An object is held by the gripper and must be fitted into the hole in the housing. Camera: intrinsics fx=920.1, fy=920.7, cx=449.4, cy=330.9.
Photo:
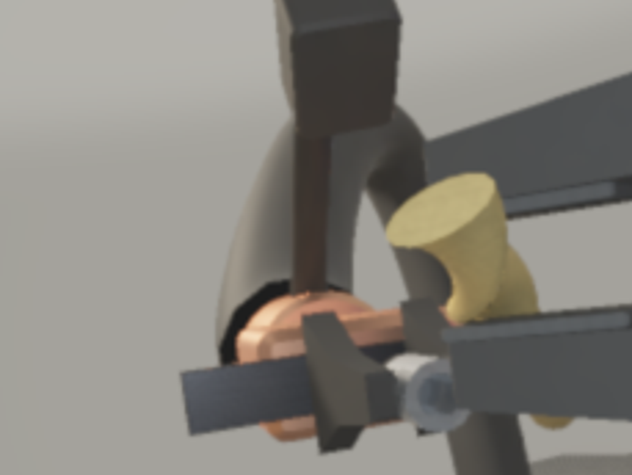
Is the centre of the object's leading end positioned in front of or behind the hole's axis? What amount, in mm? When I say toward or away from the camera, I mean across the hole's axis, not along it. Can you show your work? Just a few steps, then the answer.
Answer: Leading end at (554, 404), hole at (440, 395)
Gap along the axis ≈ 60.0 mm
Pushed straight in, it lands at (448, 381)
Its miss has a component of 5.1 px away from the viewer
Scale that way ≈ 3.87 px/mm
Offset = 5.1 / 3.87 = 1.3 mm
Answer: 1.3 mm behind
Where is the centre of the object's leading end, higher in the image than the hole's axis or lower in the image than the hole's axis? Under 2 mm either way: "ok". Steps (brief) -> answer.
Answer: Leading end at (554, 404), hole at (440, 395)
Gap along the axis ≈ 60.0 mm
Pushed straight in, it lands at (448, 381)
Its miss has a component of 15.3 px toward the top of the picture
Scale that way ≈ 4.11 px/mm
Offset = 15.3 / 4.11 = 3.7 mm
Answer: higher
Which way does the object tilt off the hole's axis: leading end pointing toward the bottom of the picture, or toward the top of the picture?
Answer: down
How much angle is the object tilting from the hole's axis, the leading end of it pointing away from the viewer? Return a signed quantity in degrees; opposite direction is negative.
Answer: 33
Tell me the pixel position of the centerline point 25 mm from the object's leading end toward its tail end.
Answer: (539, 379)
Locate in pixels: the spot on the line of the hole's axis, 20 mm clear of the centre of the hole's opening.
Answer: (468, 403)
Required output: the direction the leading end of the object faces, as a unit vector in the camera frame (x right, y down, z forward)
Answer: [0.20, 0.23, 0.95]
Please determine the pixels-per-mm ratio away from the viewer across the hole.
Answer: 3.9
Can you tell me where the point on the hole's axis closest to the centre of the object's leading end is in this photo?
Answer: (543, 422)
